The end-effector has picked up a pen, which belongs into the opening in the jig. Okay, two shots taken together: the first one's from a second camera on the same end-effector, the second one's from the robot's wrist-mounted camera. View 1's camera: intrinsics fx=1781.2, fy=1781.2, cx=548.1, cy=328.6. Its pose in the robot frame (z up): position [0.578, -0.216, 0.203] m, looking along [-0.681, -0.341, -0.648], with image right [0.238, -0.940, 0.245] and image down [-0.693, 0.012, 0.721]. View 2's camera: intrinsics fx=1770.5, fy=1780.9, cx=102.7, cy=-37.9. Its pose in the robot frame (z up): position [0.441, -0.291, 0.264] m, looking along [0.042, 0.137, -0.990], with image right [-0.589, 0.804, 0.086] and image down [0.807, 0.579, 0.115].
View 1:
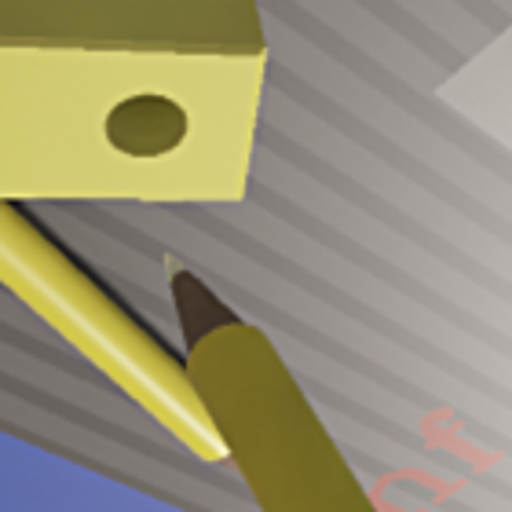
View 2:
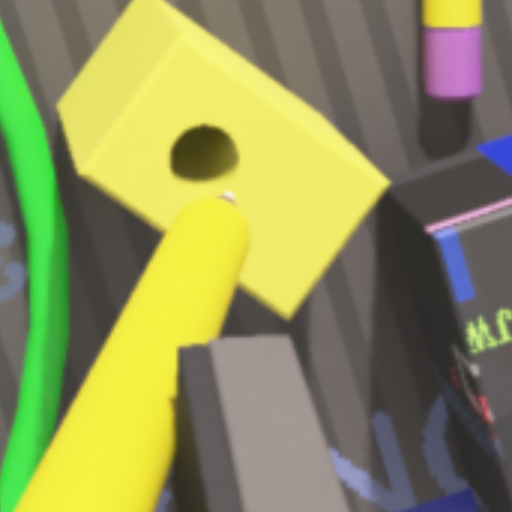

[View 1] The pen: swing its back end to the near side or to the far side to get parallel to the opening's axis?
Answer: Far side

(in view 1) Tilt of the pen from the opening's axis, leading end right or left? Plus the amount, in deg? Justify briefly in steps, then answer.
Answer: Leading end at [167, 256]
30 mm back along its center line: [287, 458]
If it were straight, that would be at [206, 507]
The difference has a component of 87.5 px right
At about 12.25 px/mm, that's 87.5 / 12.25 = 7.1 mm
Its back end leans asin(7.1 / 30) = 14° that way, so its leading end points left
Answer: 14 degrees left

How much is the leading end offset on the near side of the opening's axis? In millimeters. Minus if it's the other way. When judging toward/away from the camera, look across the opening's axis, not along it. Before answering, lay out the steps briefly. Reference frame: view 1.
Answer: View 1: leading end at [167, 256], opening at [146, 126]
View 2: leading end at [228, 196], opening at [204, 159]
Let g be the gap along the axis, d the offset away from view 1's camera, and s the offset to the right in view 1
s ≈ 0.1 mm
In view 1 it looks 12.3 mm out along the axis: 0.65 g + 0.76 d = 12.3
In view 2 it looks 0.1 mm across the axis (right is positive): 0.84 d - 0.54 s = 0.1
Solving: g = 18.7 mm, d = 0.2 mm
Answer: -0.2

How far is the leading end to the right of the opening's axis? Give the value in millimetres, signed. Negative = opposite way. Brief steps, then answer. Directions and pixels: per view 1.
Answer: Leading end at [167, 256], opening at [146, 126]
Gap along the axis ≈ 18.7 mm
Pushed straight in, it lands at [147, 127]
Its miss has a component of 1.1 px right
Scale that way ≈ 10.15 px/mm
Offset = 1.1 / 10.15 = 0.1 mm
Answer: 0.1
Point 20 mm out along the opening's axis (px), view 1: [167, 264]
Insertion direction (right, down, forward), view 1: [-0.24, -0.72, 0.65]
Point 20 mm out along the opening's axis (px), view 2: [230, 201]
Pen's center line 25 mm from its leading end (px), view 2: [199, 262]
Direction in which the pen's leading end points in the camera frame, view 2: [0.18, -0.11, 0.98]
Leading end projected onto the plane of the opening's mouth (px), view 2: [203, 157]
